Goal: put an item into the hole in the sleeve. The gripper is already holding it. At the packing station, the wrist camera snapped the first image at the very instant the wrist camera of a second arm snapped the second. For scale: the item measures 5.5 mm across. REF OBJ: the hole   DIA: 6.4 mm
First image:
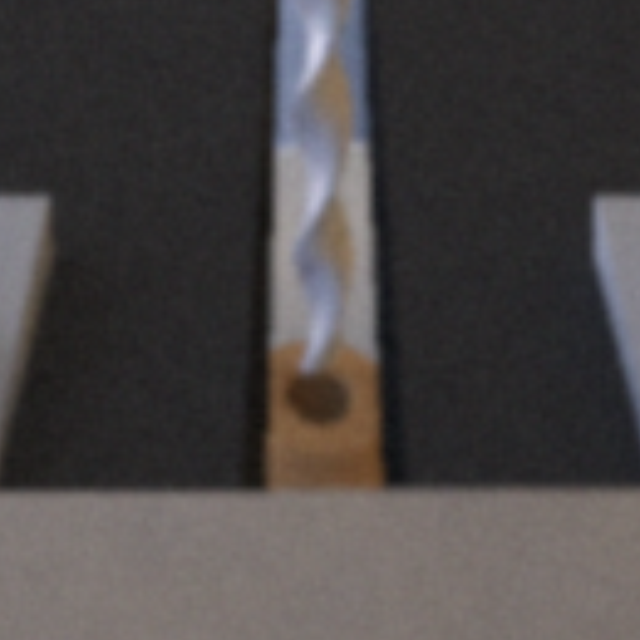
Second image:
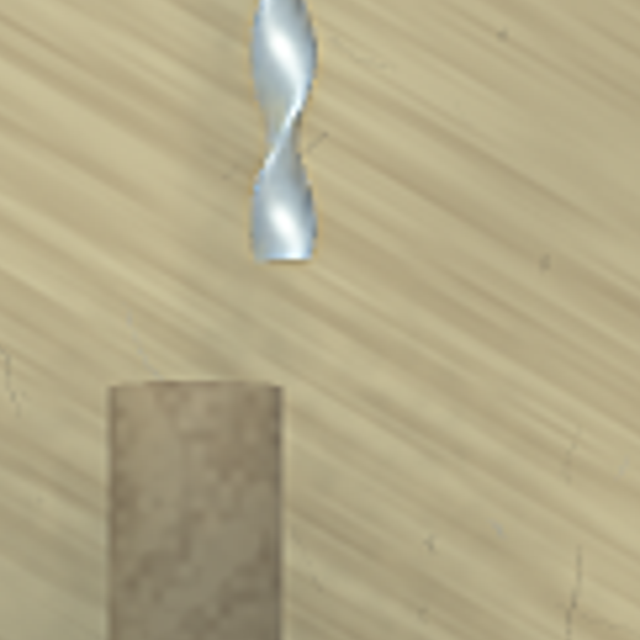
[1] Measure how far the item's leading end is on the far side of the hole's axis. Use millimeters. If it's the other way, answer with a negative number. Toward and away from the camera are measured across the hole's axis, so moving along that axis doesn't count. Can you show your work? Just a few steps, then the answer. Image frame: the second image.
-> The second image: leading end at [282, 260], hole at [195, 388]
The first image: leading end at [323, 354], hole at [320, 394]
Let g be the gap along the axis, d the offset away from the second image's camera, and s the offset to the right in the second image
s ≈ 7.0 mm
In the second image it looks 10.3 mm out along the axis: 1.0 g - 0.09 d = 10.3
In the first image it looks 0.0 mm across the axis (right is positive): 1.0 d + 0.05 s = 0.0
Solving: g = 10.3 mm, d = -0.4 mm
So: -0.4
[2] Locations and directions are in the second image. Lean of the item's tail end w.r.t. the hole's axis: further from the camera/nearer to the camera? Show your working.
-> Leading end at [282, 260]
10 mm back along its center line: [283, 136]
If it were straight, that would be at [282, 138]
The difference has a component of 2.4 px nearer to the camera
At about 2.76 px/mm, that's 2.4 / 2.76 = 0.9 mm
Its tail end leans asin(0.9 / 10) = 5° that way, so its leading end points further from the camera
So: Nearer
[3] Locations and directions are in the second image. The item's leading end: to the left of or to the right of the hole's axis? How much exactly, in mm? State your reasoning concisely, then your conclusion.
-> Leading end at [282, 260], hole at [195, 388]
Gap along the axis ≈ 10.2 mm
Pushed straight in, it lands at [283, 388]
Its miss has a component of 87.7 px to the right
Scale that way ≈ 12.54 px/mm
Offset = 87.7 / 12.54 = 7.0 mm
So: 7.0 mm right
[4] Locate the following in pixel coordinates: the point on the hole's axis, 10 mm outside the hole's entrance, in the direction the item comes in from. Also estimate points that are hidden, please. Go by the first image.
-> [328, 301]
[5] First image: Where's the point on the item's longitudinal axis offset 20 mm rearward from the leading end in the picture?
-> [322, 155]
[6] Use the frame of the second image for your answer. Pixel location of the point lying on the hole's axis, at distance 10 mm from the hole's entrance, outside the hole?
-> [195, 264]
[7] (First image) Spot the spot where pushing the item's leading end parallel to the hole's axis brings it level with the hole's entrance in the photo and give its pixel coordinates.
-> [314, 453]
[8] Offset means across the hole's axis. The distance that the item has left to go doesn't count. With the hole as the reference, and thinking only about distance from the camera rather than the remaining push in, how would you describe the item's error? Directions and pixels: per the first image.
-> Closer to the camera than the target
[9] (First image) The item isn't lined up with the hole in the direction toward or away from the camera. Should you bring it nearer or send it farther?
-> Farther
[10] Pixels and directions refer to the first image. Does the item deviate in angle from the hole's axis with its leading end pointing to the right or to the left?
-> Right
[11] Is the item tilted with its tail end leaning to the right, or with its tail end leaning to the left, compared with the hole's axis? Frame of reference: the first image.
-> Left
